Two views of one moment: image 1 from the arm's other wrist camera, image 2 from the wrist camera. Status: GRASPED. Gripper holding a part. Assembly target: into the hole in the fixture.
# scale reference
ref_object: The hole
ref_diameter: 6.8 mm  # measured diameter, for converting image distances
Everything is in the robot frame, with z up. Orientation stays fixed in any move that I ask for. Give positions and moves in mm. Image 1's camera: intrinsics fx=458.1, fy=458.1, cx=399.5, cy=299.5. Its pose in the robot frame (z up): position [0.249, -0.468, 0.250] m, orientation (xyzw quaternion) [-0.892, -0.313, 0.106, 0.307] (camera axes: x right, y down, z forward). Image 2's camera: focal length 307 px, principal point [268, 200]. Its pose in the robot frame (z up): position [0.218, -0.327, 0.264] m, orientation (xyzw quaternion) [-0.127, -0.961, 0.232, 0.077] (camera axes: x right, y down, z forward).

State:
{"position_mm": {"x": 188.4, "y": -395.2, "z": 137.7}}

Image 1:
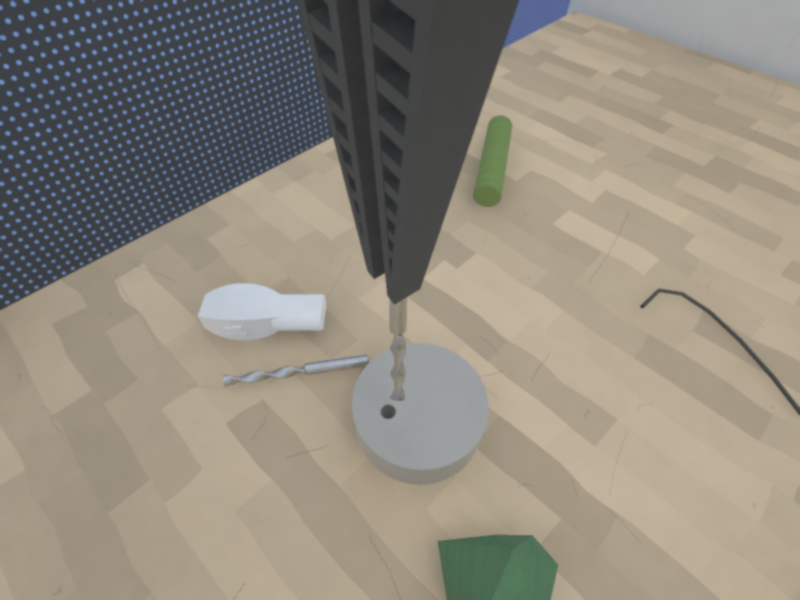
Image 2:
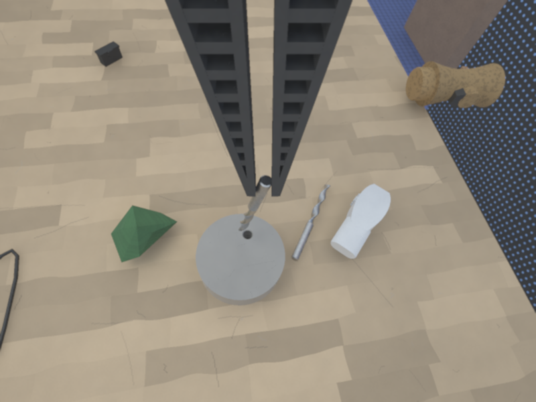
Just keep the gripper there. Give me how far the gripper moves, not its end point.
{"x": 0.0, "y": 0.0, "z": 0.0}
